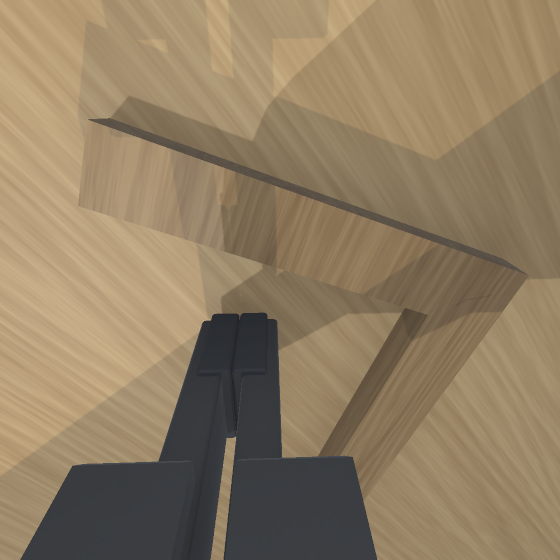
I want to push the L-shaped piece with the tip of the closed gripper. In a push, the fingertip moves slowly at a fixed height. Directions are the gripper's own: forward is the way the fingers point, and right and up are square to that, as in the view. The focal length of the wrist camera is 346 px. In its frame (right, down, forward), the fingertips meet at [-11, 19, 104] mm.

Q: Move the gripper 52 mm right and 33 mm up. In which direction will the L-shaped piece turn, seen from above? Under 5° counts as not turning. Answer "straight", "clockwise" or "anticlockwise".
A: clockwise
